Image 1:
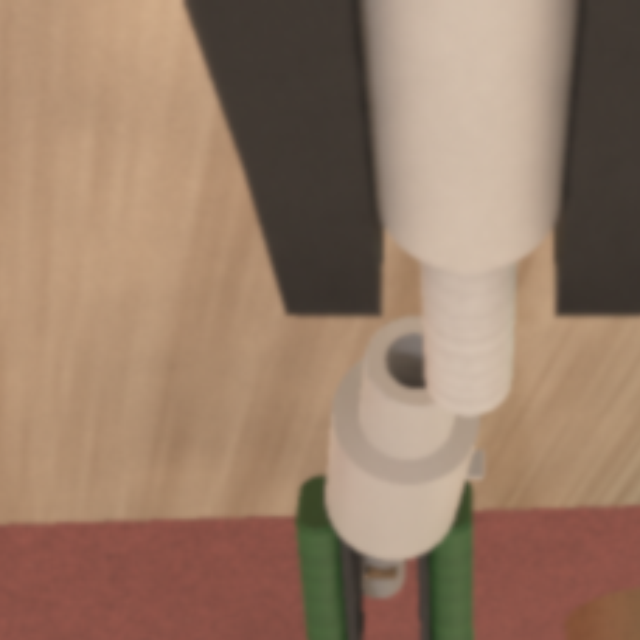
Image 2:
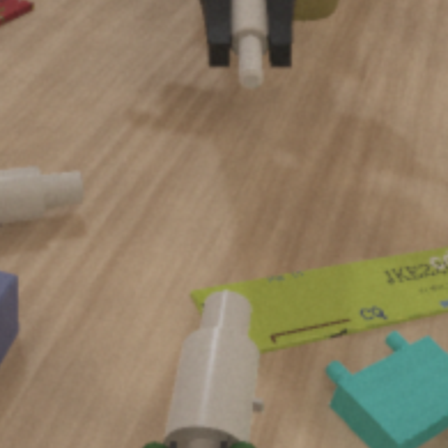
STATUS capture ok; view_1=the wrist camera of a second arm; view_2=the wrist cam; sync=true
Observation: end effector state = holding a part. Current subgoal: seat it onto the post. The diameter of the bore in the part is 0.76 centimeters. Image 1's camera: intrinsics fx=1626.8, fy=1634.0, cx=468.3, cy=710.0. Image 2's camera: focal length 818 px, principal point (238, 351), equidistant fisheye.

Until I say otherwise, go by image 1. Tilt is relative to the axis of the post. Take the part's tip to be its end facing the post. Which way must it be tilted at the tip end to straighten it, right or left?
left

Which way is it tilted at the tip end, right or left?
right

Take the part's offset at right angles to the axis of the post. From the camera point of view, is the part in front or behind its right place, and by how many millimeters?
Behind, 36.2 mm

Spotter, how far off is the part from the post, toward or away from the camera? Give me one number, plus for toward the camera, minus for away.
-36.2 mm

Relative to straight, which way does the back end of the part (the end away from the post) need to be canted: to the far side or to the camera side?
Camera side

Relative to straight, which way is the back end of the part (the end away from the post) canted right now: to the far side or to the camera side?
Far side

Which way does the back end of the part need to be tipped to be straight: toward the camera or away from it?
The back end needs to be tipped toward the camera.

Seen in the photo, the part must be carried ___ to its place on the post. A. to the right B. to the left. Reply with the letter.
A

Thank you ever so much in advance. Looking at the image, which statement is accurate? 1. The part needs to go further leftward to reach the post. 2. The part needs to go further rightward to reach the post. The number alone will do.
2
